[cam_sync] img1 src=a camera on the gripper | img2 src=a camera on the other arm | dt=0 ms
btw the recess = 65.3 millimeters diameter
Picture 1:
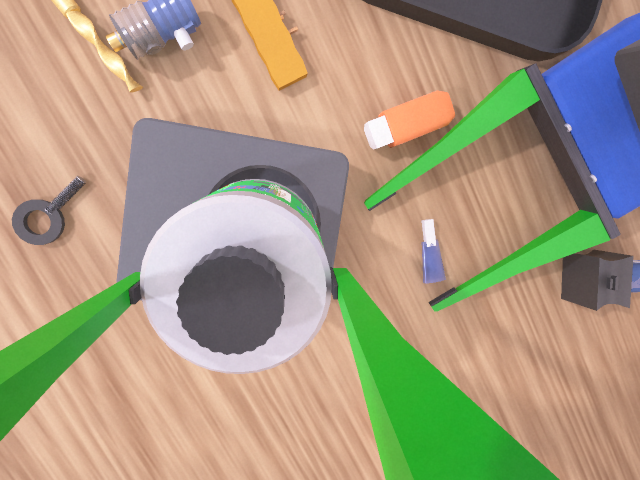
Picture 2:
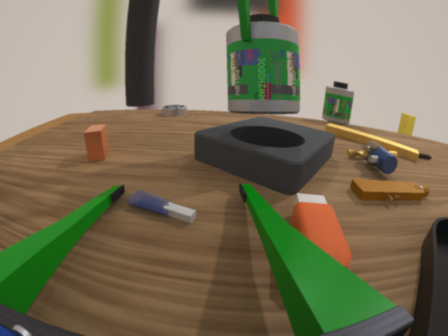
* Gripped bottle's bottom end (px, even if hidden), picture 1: (257, 240)
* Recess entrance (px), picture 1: (262, 225)
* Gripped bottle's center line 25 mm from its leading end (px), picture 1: (252, 253)
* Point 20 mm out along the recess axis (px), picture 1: (261, 228)
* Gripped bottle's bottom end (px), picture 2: (263, 112)
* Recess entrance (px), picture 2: (267, 135)
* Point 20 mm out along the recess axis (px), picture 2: (270, 112)
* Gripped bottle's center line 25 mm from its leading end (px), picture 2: (263, 83)
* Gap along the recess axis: 18.8 mm
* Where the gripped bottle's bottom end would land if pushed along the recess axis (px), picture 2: (261, 133)
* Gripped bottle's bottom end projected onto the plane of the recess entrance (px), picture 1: (258, 236)
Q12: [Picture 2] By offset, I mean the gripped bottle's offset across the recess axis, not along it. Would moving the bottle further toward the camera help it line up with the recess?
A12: Yes
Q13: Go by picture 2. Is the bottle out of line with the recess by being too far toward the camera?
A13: No
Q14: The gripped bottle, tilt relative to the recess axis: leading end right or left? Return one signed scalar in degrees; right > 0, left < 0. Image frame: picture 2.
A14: 5
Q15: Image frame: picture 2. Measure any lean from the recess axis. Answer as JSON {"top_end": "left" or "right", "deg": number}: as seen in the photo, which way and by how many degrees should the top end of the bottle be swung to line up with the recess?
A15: {"top_end": "right", "deg": 5}
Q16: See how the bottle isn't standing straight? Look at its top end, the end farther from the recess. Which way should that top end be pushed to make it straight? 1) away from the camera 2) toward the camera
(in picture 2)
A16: 2
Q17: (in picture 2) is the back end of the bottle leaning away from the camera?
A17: yes
